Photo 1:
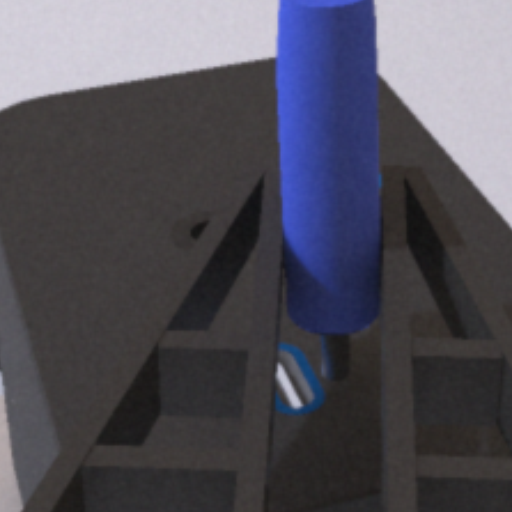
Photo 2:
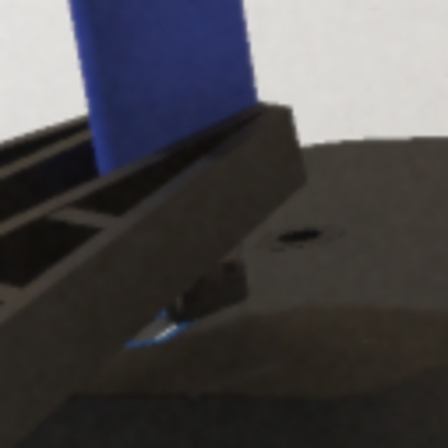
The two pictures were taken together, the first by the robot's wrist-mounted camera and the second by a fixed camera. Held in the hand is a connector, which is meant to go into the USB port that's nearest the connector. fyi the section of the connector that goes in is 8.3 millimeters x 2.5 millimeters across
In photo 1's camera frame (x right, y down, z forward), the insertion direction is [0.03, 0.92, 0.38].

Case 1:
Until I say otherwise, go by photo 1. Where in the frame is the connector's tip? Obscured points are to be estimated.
(336, 354)
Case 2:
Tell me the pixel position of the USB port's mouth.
(286, 378)
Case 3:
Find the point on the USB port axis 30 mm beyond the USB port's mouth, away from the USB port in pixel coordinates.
(273, 79)
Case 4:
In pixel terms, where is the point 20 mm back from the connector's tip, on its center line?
(330, 161)
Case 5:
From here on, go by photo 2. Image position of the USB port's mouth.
(162, 326)
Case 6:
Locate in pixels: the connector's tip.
(209, 310)
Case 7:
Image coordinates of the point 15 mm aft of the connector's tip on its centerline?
(179, 134)
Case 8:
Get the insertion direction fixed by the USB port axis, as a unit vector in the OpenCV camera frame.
[0.13, 0.93, 0.33]
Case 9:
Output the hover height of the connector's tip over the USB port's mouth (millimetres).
1.4
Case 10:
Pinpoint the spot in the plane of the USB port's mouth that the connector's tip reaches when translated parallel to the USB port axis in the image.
(212, 326)
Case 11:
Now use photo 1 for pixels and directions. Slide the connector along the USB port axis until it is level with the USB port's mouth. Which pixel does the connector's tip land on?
(336, 367)
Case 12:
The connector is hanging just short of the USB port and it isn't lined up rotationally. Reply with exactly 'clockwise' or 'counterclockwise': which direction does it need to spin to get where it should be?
counterclockwise
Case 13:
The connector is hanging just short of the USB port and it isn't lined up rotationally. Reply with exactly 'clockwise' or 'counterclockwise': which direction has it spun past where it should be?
clockwise
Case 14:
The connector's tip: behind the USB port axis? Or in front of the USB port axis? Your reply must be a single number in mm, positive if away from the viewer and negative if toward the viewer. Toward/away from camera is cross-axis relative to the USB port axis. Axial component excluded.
1.3
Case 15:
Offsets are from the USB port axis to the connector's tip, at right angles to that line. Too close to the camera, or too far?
Too far.
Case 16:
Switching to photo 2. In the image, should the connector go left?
Yes
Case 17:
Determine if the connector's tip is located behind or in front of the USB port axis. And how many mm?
2.5 mm in front
